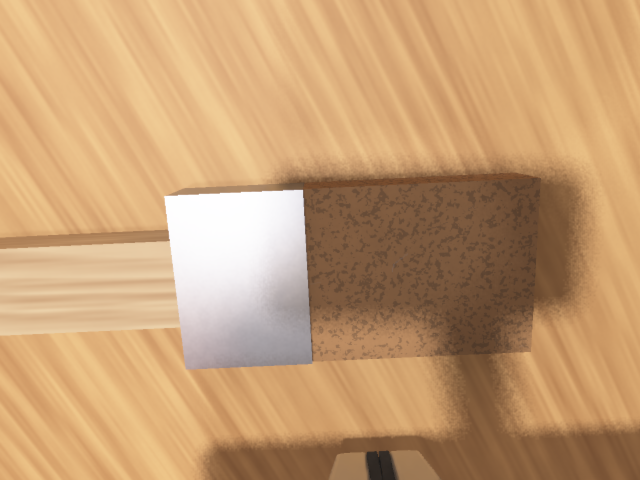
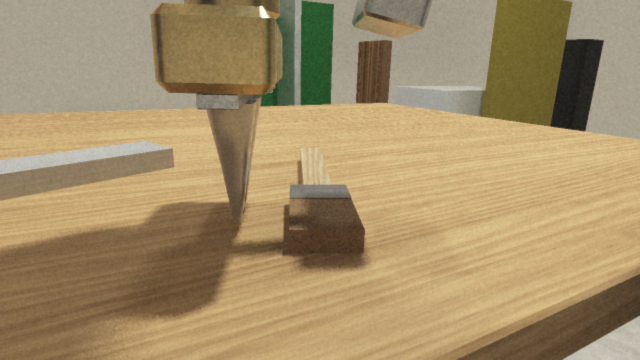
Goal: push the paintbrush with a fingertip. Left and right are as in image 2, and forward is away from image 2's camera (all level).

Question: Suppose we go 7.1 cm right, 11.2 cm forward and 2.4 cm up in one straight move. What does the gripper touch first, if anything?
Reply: Nothing
